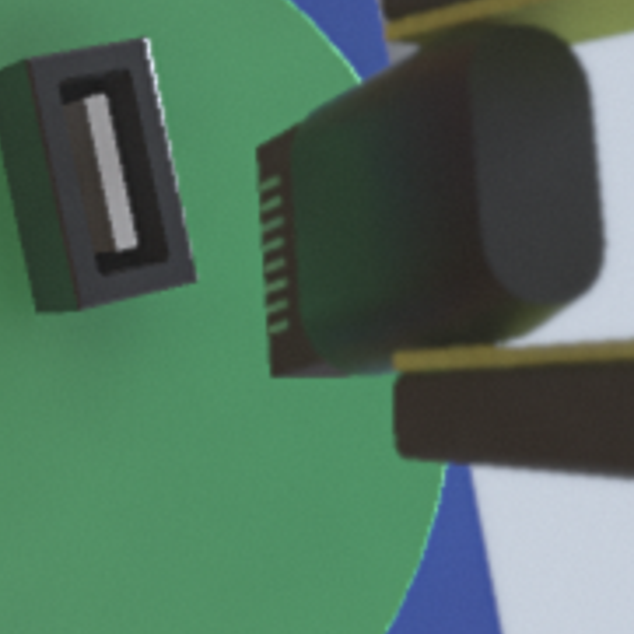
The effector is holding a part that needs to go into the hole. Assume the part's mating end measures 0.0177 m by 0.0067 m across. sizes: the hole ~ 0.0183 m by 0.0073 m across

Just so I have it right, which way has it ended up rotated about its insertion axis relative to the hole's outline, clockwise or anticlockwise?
Clockwise
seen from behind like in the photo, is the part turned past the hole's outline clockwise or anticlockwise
clockwise
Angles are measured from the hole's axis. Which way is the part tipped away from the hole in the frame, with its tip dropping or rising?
dropping
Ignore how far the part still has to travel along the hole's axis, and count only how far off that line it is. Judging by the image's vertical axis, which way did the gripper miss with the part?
Down
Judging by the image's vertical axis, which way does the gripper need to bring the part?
Up
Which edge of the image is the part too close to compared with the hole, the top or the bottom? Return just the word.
bottom
